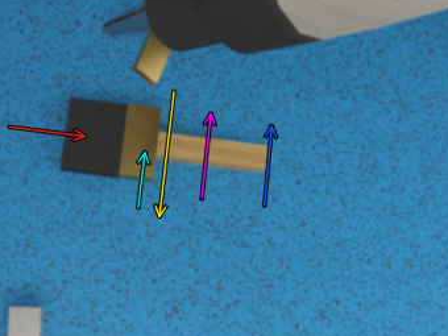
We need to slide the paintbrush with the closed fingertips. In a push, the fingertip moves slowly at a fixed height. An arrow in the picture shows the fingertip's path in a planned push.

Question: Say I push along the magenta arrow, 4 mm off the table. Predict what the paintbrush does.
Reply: It slides, and turns counterclockwise by about 30° (seen from above).
